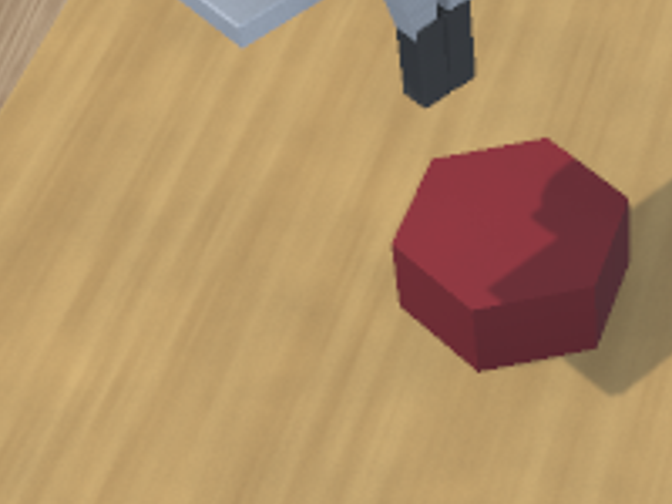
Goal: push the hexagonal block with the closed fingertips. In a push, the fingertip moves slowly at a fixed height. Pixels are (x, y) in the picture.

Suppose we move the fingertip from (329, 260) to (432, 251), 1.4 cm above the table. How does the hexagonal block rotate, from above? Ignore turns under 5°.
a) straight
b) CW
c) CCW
a
